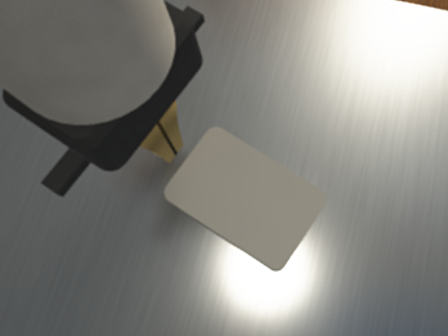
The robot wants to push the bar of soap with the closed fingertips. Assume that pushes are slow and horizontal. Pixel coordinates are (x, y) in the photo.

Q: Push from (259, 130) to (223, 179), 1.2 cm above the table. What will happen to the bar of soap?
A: It slides, and turns counterclockwise by about 25° (seen from above).
